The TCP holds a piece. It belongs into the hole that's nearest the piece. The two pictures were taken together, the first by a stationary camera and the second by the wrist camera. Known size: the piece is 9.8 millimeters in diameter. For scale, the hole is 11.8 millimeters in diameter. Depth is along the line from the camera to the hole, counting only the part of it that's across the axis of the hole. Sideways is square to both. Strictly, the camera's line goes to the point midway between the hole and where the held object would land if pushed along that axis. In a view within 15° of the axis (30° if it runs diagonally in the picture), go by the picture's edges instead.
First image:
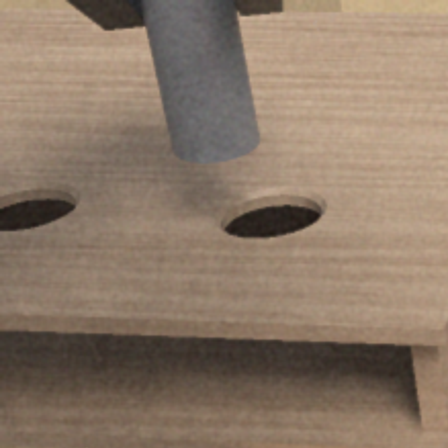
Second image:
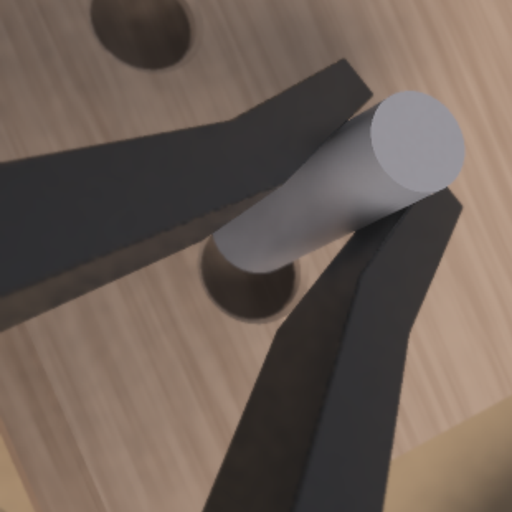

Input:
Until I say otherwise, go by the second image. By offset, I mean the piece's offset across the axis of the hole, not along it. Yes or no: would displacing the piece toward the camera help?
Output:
No
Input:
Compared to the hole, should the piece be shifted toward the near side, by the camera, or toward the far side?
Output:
Toward the far side, 3.2 mm.
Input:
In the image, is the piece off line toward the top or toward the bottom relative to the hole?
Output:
Toward the top
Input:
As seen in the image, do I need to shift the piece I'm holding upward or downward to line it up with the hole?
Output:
downward
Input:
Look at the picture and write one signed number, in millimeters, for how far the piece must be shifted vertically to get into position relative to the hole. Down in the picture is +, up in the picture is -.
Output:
+3.7 mm
